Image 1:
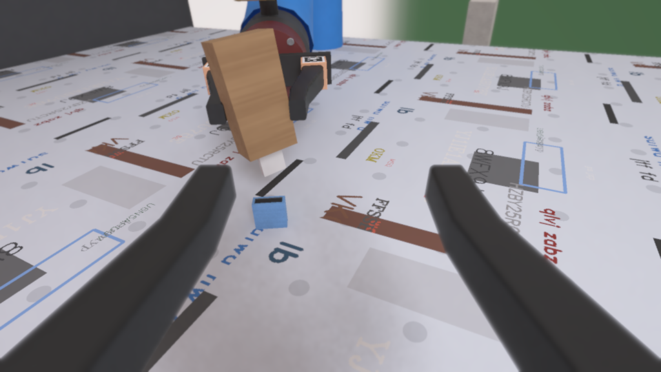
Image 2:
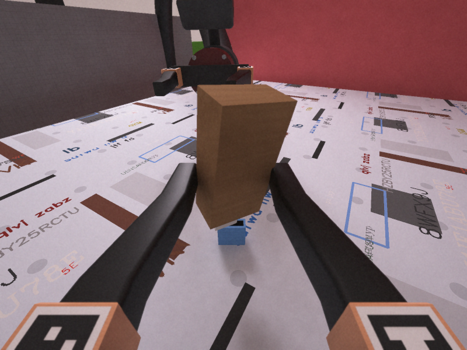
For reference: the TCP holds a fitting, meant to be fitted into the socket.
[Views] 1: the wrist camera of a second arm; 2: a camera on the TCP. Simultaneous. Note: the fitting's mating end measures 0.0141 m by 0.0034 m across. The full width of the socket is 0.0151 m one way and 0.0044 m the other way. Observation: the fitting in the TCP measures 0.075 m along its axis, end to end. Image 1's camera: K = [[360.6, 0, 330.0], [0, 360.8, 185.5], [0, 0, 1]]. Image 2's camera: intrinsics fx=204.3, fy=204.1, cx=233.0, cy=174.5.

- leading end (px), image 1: [274, 171]
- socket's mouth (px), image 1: [268, 200]
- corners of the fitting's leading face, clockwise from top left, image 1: [262, 175], [283, 166], [285, 168], [265, 176]
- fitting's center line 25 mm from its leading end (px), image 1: [263, 131]
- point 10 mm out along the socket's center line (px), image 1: [266, 185]
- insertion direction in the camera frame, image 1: [0.03, 0.84, 0.54]
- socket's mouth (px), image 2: [231, 223]
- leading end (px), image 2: [224, 224]
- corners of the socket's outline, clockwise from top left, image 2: [220, 220], [242, 220], [243, 225], [219, 225]
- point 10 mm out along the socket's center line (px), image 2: [231, 212]
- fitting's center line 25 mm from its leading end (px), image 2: [230, 193]
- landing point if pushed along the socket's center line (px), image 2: [225, 238]
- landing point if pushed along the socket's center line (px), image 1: [276, 188]
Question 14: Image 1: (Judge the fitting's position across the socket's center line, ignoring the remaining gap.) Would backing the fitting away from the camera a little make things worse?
Yes
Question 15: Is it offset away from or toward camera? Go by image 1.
Away
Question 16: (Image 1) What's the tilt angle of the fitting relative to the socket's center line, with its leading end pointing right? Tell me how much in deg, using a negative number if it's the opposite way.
+7.2
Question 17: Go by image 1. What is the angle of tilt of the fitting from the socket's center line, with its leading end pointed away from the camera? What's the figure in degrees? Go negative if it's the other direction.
-5.1
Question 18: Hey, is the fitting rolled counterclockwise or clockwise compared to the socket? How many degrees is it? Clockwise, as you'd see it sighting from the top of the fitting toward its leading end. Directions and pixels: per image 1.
30.1° counterclockwise
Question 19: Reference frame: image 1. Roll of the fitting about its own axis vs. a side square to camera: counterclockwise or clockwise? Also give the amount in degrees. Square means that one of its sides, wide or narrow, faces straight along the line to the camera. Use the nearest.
19.1° counterclockwise
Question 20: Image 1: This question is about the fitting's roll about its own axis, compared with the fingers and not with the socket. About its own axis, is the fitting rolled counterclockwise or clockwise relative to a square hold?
counterclockwise
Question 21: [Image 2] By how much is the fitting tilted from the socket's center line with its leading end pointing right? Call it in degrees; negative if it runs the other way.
-7.7
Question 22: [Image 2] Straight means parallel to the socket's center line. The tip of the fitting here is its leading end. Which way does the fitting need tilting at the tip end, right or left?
Right
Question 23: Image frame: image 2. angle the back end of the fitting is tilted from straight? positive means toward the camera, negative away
+4.3°
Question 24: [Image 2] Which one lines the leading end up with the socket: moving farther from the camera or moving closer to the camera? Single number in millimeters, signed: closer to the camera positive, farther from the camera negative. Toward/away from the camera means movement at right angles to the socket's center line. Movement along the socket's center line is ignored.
-11.8
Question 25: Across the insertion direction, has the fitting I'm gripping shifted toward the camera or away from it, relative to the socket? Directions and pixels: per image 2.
It has shifted toward the camera.
